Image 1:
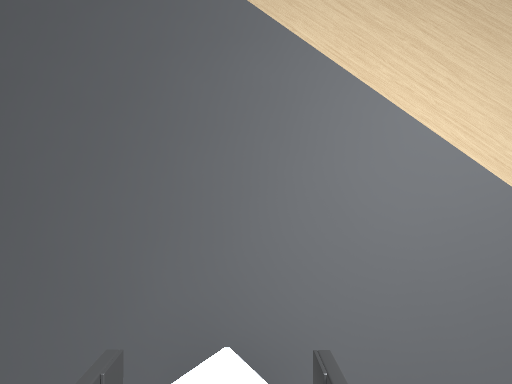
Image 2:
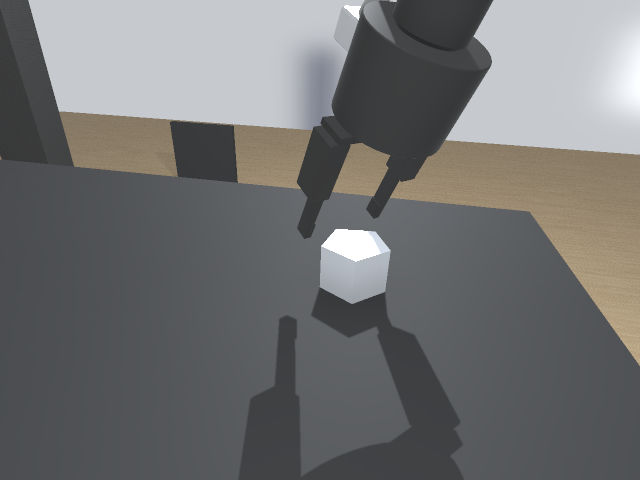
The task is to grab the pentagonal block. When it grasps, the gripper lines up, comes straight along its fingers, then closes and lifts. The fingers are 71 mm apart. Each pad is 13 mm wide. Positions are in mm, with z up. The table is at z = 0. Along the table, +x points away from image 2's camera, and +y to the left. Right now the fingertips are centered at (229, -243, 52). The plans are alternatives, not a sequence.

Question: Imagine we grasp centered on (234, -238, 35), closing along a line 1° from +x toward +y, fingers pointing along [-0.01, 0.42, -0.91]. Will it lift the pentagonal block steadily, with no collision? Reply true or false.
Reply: false

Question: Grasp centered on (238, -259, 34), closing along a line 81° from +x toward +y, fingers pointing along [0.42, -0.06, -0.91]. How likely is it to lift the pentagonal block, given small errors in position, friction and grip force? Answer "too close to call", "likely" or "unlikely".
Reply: likely

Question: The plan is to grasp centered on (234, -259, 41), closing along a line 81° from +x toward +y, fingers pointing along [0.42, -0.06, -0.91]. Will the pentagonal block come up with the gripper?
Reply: Yes.

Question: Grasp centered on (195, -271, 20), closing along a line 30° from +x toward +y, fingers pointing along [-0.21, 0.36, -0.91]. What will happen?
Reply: A finger hits the pentagonal block on the way in.

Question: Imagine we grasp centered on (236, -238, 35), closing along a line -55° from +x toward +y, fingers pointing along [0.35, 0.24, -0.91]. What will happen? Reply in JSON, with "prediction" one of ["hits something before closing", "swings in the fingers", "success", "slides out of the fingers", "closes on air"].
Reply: {"prediction": "slides out of the fingers"}

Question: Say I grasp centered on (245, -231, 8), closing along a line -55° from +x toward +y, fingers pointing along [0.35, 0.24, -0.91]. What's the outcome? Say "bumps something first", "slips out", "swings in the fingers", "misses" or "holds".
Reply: slips out

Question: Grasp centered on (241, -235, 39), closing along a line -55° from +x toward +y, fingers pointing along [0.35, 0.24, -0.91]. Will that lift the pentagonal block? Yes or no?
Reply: No

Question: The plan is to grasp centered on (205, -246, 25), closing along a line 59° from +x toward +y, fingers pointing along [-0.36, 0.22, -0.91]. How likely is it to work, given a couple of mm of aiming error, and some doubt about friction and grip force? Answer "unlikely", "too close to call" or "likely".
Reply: too close to call

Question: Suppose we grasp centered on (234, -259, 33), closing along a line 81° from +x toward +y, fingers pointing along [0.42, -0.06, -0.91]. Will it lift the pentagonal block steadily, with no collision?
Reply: Yes

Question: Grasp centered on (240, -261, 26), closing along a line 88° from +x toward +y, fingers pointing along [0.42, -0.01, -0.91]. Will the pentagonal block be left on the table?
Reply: No

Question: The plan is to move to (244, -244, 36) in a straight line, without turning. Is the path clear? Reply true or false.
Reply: true

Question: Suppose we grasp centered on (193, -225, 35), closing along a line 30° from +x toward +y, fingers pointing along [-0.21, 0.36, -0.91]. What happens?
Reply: It slips out as the fingers close.

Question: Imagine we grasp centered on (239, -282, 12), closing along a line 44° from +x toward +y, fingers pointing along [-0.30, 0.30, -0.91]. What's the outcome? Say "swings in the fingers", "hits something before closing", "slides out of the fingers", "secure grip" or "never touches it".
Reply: never touches it

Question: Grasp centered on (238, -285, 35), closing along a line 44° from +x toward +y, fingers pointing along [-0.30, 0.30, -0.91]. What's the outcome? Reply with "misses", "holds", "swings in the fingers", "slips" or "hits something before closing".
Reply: misses

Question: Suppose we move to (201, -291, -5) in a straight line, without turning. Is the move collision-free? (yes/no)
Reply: no

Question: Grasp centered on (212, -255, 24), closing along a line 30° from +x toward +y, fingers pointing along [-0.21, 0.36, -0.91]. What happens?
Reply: It's held firmly, and lifts cleanly.
